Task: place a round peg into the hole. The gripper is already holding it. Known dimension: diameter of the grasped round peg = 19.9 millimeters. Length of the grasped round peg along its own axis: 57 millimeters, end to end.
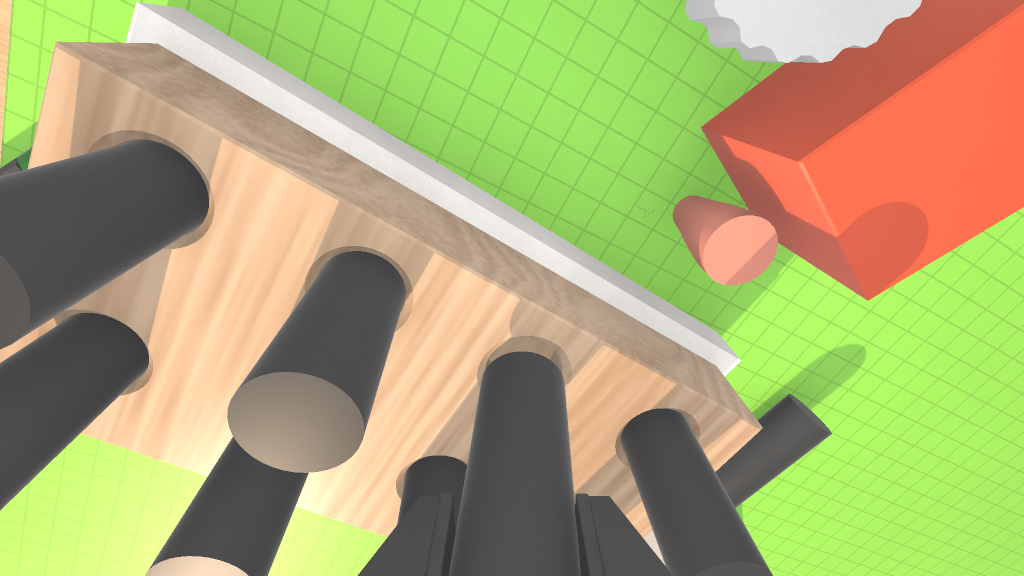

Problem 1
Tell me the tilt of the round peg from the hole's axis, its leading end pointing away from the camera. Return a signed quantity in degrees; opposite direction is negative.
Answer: 1
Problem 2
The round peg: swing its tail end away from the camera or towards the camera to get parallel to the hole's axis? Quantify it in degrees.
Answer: away, 1°
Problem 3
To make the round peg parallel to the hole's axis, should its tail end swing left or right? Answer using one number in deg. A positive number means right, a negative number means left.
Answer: 6
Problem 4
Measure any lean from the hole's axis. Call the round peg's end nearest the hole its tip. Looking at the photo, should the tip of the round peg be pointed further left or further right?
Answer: It should be pointed further left.
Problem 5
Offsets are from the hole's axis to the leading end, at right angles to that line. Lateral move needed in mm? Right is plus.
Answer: 0.8 mm
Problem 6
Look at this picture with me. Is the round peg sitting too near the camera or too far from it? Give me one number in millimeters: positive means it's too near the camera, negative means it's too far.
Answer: +4.0 mm
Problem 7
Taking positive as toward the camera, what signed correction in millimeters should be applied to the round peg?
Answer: -4.0 mm
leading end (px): (522, 386)
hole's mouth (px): (524, 376)
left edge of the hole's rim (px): (485, 381)
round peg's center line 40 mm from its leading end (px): (516, 540)
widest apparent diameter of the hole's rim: 79 px
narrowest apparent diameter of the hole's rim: 64 px
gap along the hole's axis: 9.1 mm
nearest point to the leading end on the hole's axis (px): (527, 399)
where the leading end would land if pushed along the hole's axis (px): (519, 363)
